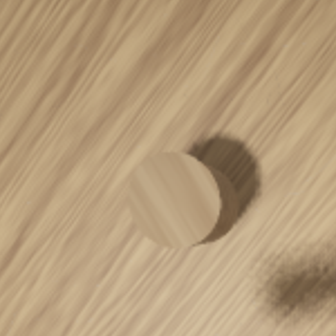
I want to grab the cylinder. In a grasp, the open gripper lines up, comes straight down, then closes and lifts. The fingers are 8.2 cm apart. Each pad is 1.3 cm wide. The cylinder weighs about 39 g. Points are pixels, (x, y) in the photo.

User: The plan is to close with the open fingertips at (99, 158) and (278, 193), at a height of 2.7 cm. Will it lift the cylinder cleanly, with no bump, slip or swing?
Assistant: Yes
